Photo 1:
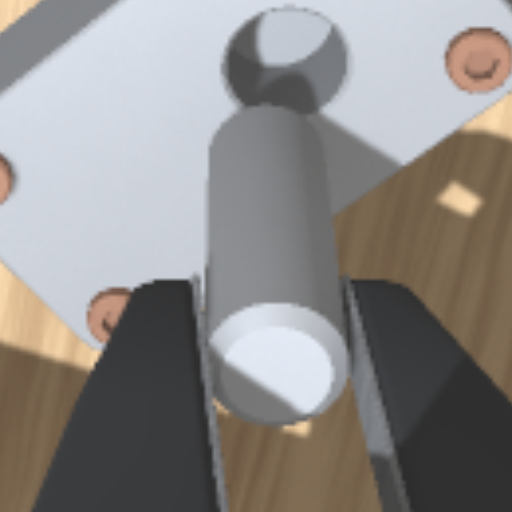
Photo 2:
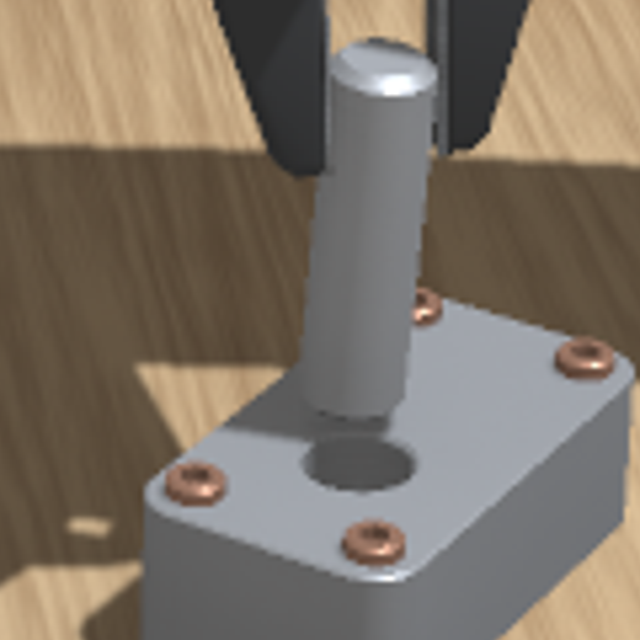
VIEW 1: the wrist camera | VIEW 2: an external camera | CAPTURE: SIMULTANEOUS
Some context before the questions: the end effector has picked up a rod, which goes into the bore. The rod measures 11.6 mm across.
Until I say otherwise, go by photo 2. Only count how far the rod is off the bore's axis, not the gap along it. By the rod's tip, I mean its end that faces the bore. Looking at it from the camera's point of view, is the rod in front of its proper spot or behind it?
behind
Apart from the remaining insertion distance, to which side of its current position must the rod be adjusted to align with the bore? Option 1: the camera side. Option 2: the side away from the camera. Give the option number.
1
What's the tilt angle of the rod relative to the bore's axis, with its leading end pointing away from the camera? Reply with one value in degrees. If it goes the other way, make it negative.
1
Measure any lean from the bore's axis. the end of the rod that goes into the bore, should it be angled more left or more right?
right
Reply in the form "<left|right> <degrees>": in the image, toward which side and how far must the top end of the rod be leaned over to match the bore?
left 3
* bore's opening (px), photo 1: [286, 67]
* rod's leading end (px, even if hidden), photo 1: [266, 152]
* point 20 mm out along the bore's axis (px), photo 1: [303, 159]
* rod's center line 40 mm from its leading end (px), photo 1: [276, 363]
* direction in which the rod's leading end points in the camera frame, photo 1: [0.08, -0.42, 0.90]
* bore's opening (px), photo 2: [358, 460]
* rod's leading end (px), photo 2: [350, 401]
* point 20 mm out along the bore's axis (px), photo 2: [364, 296]
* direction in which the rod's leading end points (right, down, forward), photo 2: [-0.06, 0.86, 0.50]
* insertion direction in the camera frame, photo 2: [-0.01, 0.88, 0.48]
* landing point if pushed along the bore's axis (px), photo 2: [349, 421]
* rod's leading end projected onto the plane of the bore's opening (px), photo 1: [264, 141]
